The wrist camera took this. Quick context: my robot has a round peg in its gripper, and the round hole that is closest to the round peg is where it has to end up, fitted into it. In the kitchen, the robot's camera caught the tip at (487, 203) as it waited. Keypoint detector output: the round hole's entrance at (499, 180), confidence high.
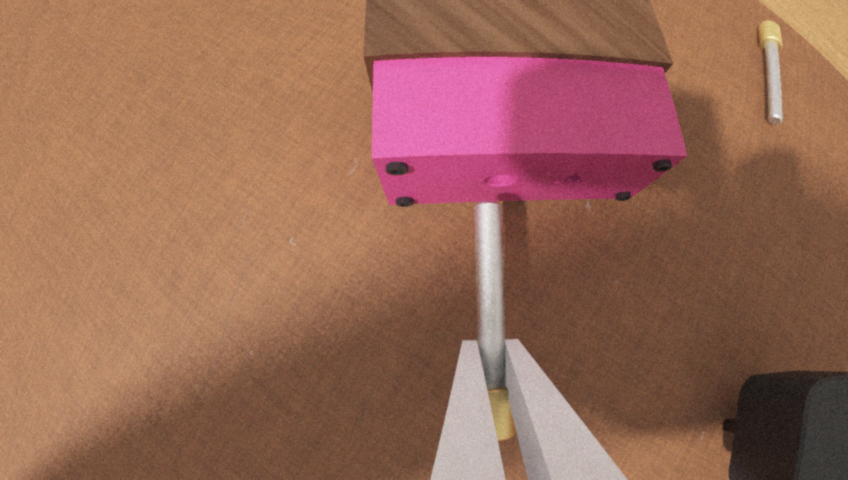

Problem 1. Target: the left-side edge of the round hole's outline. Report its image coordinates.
(484, 182)

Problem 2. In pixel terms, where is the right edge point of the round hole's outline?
(515, 179)

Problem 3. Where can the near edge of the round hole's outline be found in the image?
(499, 175)

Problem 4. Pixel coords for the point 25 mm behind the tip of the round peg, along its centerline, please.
(490, 296)

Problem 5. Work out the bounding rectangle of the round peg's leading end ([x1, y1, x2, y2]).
[477, 200, 497, 206]

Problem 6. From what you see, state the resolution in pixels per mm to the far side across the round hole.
1.2

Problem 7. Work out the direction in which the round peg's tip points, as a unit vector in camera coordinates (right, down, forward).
[-0.01, -0.98, 0.18]

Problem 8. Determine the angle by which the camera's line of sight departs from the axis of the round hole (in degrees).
70

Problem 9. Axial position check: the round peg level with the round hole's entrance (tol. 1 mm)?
no

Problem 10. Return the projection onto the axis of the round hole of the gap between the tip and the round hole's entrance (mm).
7.5

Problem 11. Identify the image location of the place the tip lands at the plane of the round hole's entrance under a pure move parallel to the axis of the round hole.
(485, 177)

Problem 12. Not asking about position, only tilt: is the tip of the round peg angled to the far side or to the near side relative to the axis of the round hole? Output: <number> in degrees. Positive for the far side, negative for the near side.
-1

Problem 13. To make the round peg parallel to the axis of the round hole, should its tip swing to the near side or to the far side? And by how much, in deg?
1° to the far side

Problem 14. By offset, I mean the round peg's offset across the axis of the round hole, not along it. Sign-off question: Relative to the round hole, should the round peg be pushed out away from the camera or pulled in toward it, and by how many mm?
Out away from the camera, 3.6 mm

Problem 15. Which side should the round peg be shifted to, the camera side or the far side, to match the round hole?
The far side, 3.6 mm.

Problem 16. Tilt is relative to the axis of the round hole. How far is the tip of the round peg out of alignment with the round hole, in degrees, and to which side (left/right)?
2 degrees, right
